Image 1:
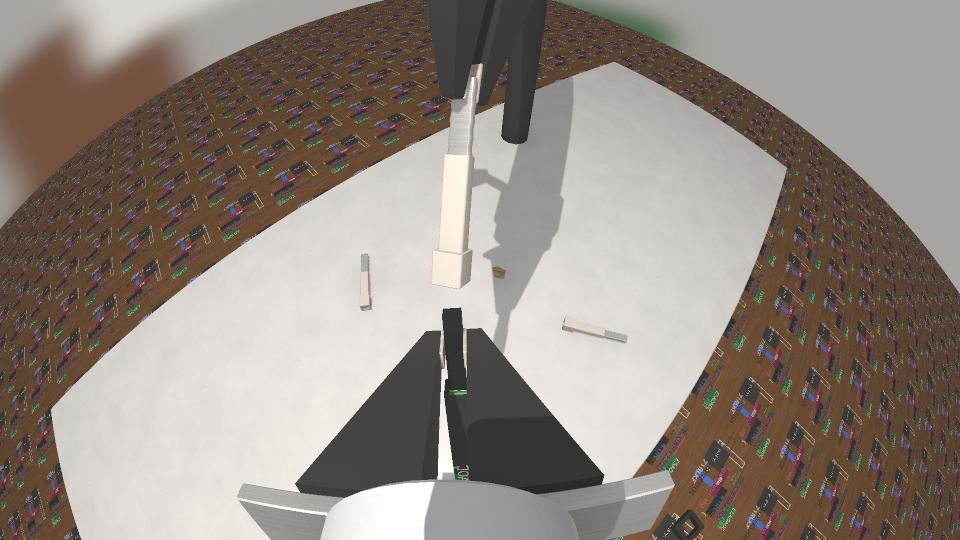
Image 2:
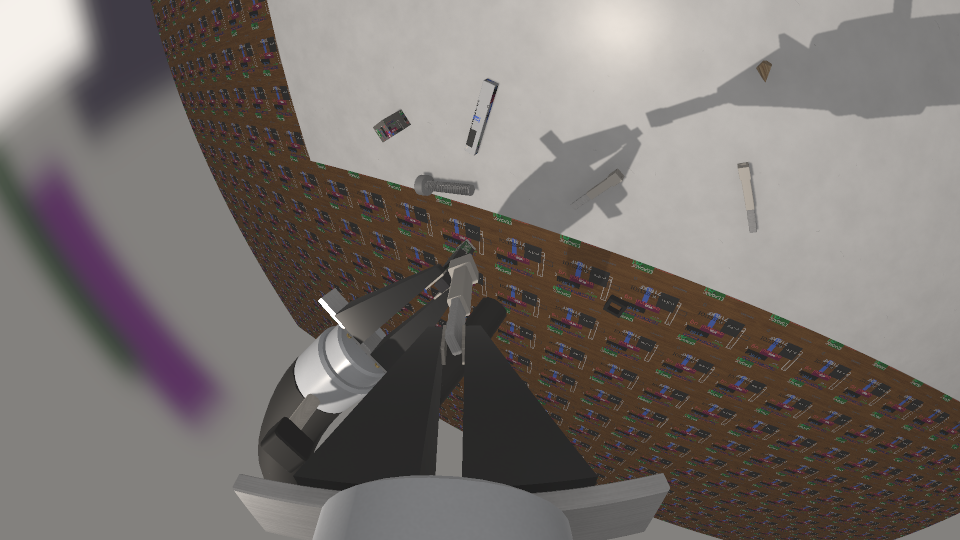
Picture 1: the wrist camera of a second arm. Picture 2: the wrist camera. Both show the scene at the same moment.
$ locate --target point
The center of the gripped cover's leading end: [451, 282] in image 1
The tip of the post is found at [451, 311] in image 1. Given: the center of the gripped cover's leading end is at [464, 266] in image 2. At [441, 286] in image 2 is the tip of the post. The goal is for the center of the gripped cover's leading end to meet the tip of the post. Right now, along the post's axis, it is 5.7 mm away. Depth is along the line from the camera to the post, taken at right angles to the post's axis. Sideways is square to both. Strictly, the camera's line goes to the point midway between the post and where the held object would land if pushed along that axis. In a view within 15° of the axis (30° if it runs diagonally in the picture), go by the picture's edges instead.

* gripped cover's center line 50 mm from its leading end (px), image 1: [457, 178]
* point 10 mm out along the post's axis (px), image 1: [450, 289]
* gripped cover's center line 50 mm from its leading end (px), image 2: [459, 298]
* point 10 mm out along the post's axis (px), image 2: [438, 290]
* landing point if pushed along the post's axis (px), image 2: [465, 264]
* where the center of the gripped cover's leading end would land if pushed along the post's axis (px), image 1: [451, 293]
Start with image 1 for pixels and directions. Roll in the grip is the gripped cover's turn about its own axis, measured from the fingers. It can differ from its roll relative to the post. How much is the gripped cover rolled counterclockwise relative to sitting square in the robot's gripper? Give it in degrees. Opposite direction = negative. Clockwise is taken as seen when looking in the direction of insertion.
+19.4
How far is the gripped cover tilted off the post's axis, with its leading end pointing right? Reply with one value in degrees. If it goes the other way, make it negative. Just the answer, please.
-7.3
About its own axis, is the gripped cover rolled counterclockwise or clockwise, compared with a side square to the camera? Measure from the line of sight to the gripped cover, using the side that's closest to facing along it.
clockwise
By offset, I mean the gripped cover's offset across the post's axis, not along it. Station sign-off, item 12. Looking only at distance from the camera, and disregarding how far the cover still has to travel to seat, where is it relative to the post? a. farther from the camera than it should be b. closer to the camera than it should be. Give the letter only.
a
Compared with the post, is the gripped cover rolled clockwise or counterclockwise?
clockwise
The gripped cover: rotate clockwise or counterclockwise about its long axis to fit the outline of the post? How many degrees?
counterclockwise, 20.8 deg
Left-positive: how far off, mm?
-0.7 mm
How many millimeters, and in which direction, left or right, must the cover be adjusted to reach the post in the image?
0.7 mm, left
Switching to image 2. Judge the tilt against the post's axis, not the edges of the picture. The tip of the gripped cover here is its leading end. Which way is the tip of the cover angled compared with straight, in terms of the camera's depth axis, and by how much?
Toward the camera, 2.1°
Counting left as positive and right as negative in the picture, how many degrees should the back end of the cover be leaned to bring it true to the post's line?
7.0°
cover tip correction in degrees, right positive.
7.0
